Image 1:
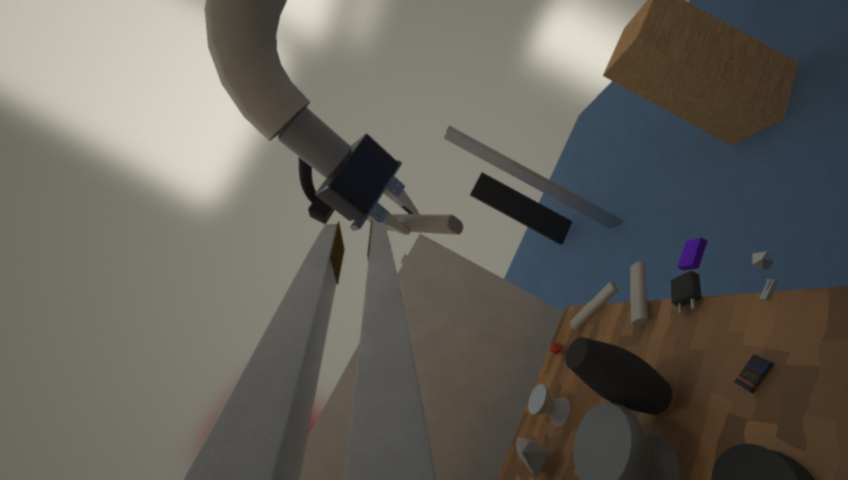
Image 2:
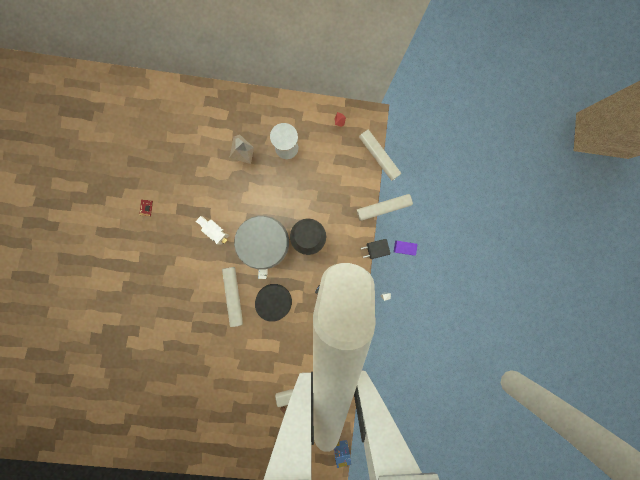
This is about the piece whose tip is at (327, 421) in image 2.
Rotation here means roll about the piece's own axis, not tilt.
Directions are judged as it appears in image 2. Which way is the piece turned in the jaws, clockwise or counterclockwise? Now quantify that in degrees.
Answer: clockwise, 12°
